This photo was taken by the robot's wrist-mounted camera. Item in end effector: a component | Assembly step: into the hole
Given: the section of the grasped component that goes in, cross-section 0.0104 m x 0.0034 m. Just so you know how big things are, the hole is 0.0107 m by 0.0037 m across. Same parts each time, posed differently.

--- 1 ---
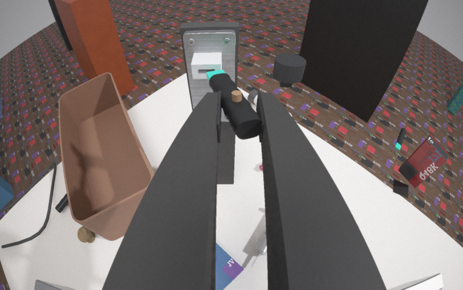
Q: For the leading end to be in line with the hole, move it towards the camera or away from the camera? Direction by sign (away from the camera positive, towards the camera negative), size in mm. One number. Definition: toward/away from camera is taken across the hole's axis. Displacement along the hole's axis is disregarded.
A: 0.9
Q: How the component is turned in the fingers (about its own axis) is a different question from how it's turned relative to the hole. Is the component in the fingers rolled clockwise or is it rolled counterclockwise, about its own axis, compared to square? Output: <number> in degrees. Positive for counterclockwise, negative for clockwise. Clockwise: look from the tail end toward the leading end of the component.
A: 2
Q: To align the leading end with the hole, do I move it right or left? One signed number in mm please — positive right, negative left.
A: -5.2
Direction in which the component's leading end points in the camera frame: [-0.29, -0.62, 0.73]

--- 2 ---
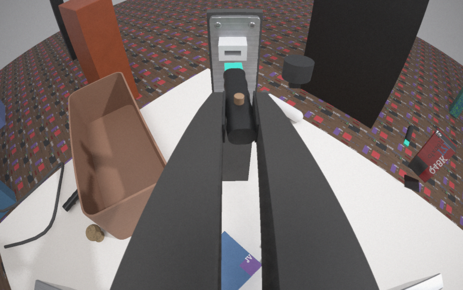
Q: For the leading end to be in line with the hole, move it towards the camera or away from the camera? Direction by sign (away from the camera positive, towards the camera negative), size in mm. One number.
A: -2.3
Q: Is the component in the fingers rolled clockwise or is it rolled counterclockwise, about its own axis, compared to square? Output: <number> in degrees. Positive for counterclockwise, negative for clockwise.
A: 0
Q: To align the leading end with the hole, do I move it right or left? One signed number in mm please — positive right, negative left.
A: 0.0
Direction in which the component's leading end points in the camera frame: [-0.05, -0.74, 0.67]

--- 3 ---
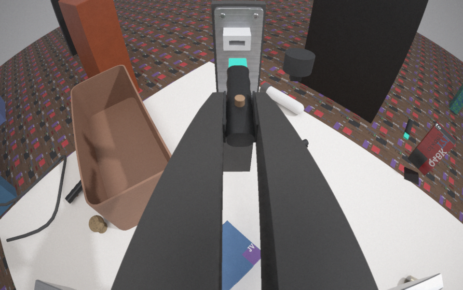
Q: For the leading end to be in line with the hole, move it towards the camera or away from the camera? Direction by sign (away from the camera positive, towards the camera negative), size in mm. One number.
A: -2.4
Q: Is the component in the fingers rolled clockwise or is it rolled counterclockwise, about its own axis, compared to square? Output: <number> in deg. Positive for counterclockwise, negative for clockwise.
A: 0
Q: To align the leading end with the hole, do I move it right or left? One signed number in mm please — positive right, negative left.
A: 0.2
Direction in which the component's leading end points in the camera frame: [0.00, -0.79, 0.61]

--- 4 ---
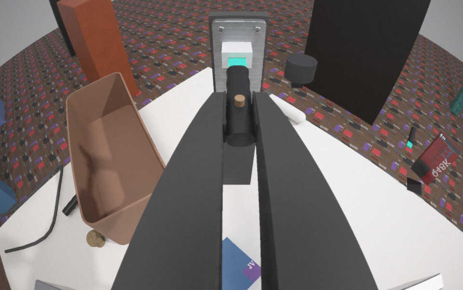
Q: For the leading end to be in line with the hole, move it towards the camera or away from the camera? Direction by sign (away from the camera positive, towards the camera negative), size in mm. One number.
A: 0.0
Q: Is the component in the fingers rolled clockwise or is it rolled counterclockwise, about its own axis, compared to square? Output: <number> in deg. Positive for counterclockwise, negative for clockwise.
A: 0
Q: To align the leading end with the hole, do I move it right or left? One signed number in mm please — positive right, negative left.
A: 0.0
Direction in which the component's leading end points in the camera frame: [-0.01, -0.79, 0.61]

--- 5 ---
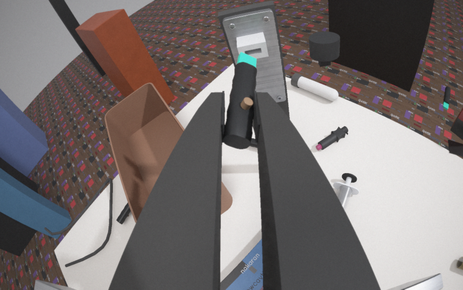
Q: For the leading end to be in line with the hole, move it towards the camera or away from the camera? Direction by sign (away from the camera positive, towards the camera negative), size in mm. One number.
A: 2.7
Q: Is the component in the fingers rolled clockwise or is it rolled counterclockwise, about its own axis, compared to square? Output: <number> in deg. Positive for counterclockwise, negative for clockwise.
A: -23
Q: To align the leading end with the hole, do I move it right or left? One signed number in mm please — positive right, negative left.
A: 3.9
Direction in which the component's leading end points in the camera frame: [0.12, -0.83, 0.55]
